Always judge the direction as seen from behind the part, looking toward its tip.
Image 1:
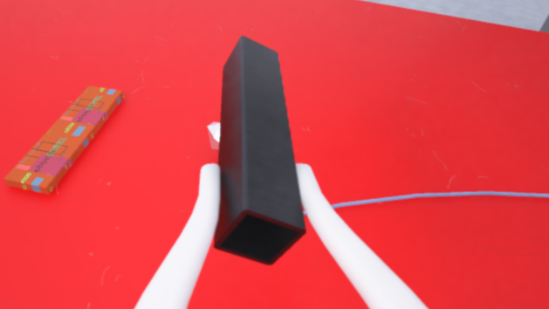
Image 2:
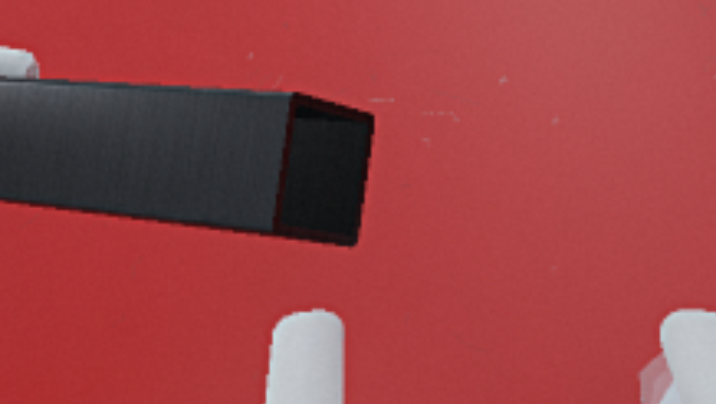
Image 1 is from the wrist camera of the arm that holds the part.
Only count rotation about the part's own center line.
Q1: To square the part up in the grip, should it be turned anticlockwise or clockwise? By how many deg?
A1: 26.1° anticlockwise
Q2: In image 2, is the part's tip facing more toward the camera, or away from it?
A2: toward
